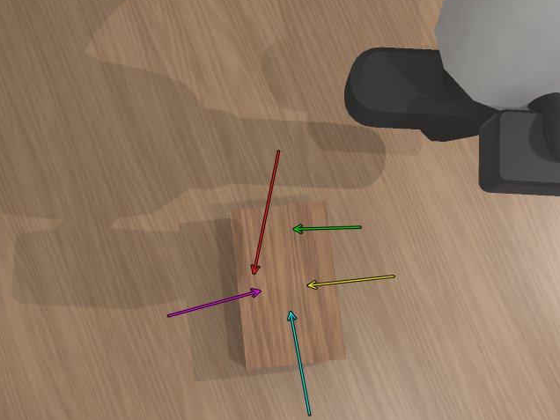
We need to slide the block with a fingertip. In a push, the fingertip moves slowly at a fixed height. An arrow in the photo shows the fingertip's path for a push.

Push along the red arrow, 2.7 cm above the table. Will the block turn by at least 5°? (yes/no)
yes
